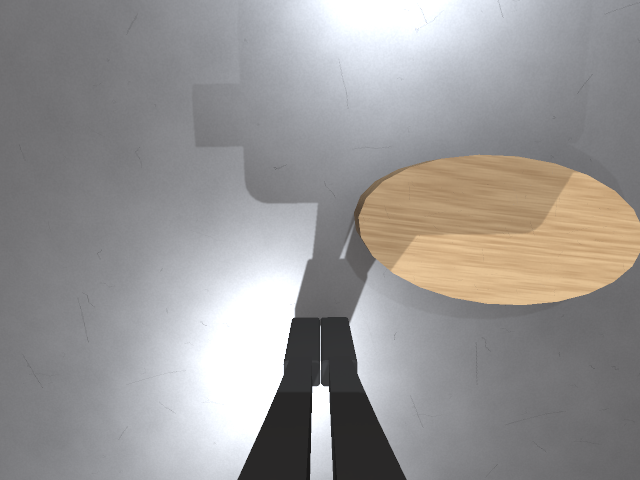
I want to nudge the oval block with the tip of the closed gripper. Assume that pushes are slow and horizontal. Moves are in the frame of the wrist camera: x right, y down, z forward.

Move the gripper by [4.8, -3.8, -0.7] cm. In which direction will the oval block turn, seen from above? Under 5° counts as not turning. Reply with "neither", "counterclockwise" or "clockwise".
clockwise

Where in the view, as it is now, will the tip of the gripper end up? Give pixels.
[444, 233]

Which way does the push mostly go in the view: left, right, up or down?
right

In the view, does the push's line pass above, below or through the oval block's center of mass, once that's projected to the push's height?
Above it

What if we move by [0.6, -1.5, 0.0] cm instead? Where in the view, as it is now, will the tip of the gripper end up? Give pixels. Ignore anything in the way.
[335, 291]
